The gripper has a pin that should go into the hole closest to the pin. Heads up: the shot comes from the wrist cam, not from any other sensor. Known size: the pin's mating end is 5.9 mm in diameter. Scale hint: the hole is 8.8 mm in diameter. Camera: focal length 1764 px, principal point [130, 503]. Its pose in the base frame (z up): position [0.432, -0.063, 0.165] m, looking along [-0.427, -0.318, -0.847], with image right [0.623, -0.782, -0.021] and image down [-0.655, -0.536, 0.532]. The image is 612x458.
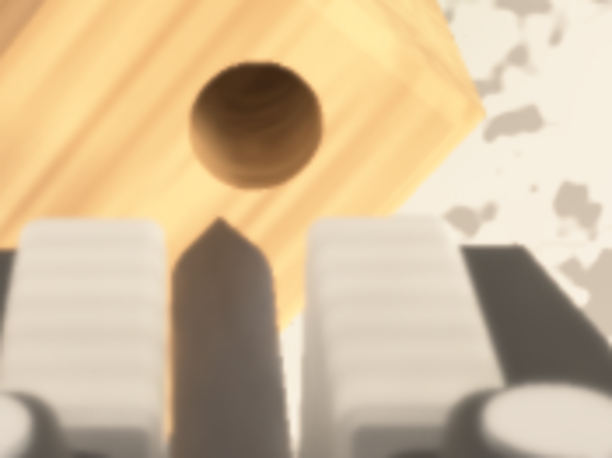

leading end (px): [219, 223]
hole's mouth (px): [255, 126]
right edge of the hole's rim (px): [323, 120]
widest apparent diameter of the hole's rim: 136 px
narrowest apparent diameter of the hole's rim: 128 px
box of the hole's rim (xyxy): [188, 60, 323, 190]
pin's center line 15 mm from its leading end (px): [224, 327]
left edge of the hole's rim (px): [188, 133]
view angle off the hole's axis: 20.2°
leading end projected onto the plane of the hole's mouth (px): [216, 173]
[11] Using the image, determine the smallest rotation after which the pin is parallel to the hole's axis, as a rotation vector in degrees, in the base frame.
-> [1, -1, 0]
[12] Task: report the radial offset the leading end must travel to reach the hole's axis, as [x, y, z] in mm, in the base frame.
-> [4.1, 0.1, 0.0]
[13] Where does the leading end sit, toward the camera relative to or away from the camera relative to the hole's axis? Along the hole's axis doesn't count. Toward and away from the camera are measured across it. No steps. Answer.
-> away
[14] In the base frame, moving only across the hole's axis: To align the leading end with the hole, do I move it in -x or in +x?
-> +x
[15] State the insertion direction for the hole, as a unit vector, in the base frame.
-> [0.00, 0.00, -1.00]
